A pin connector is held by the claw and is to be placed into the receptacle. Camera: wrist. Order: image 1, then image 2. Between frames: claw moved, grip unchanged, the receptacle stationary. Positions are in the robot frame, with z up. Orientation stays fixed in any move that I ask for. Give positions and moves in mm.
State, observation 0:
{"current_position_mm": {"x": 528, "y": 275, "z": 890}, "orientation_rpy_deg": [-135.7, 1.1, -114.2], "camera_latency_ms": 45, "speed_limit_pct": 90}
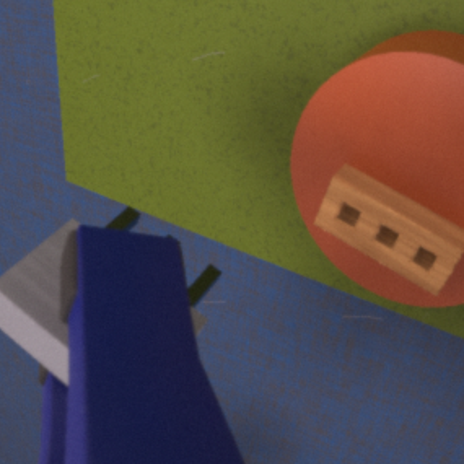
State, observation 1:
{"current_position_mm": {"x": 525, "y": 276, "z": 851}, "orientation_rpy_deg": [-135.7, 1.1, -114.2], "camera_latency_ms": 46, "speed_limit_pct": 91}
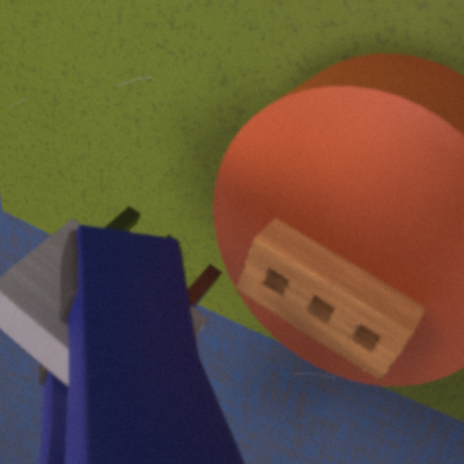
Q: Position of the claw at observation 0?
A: {"x": 528, "y": 275, "z": 890}
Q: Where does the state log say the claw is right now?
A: {"x": 525, "y": 276, "z": 851}
